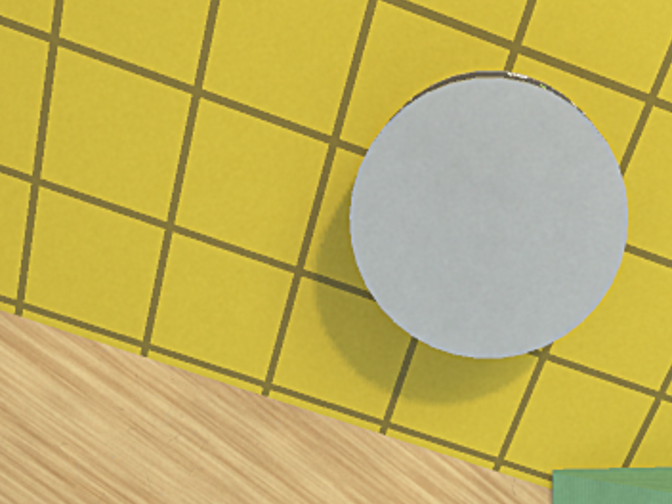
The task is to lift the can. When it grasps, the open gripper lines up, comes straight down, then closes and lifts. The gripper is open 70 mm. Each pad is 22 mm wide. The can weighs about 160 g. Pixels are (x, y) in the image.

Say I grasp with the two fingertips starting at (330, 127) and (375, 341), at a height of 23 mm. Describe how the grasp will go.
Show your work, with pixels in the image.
Way in: clear.
The fingers overlap it by 12 mm from their tips.
They only catch its edge, so the first finger pushes it aside.
Answer: A finger catches its edge, and pushes it aside.
